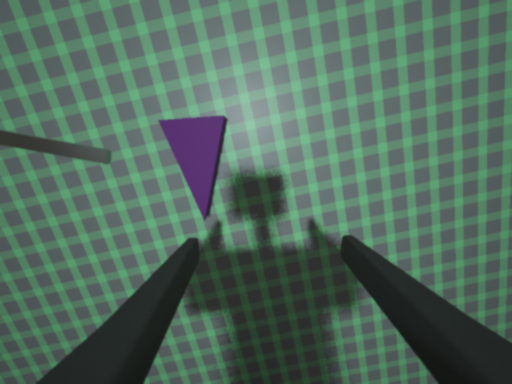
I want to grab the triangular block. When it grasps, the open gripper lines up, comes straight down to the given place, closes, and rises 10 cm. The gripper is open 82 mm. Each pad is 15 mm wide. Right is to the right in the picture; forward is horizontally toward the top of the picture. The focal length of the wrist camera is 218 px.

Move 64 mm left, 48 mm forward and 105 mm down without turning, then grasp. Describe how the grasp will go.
It's held firmly, and lifts cleanly.
